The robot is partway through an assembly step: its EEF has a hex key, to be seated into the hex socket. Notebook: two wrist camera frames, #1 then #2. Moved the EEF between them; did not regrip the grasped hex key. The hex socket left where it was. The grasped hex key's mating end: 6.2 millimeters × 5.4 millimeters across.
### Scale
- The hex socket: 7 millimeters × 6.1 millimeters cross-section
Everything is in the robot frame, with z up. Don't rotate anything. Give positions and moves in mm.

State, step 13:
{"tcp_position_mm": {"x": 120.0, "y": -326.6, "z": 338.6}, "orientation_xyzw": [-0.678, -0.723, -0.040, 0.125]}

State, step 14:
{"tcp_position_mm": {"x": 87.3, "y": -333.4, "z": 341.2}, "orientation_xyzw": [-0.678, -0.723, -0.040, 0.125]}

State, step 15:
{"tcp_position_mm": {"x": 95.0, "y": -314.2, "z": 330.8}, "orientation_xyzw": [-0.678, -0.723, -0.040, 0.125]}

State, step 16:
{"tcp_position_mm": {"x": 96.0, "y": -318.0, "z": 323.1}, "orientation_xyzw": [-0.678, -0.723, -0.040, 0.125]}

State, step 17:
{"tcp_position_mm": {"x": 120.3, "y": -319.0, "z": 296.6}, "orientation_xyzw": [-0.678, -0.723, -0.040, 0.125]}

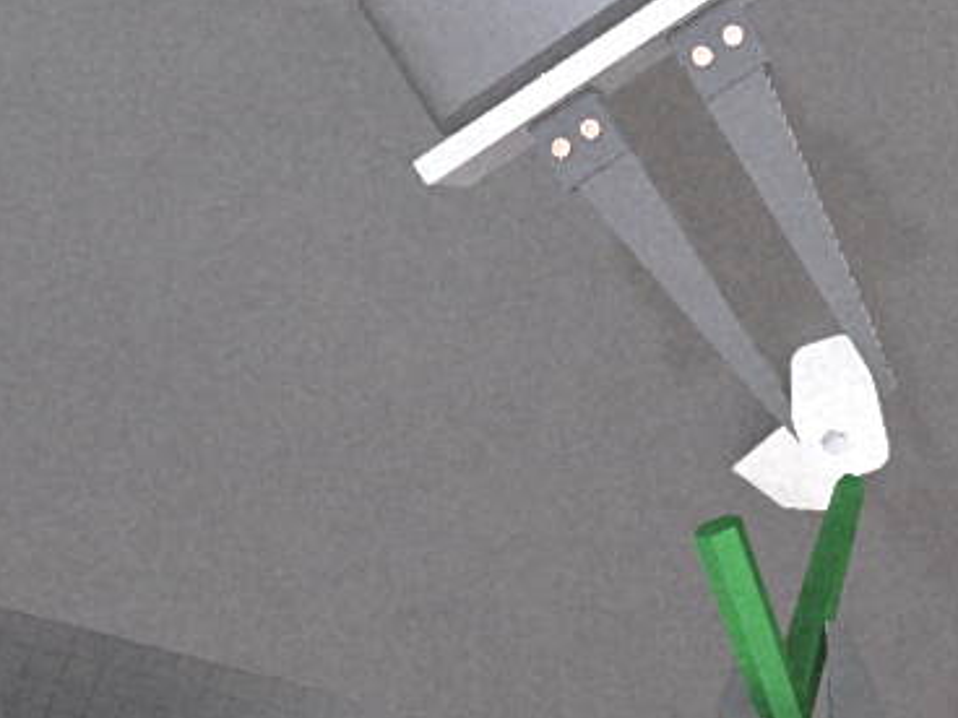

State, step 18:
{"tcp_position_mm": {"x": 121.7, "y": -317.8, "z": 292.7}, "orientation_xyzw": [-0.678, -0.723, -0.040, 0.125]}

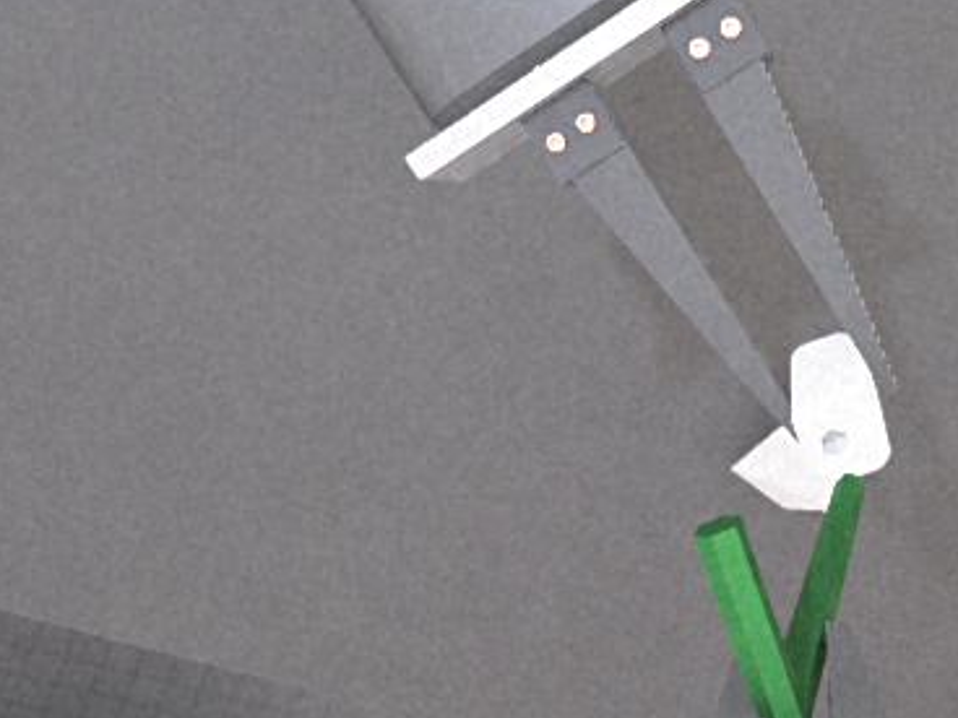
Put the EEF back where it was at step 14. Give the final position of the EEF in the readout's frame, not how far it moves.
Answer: {"x": 87.3, "y": -333.4, "z": 341.2}
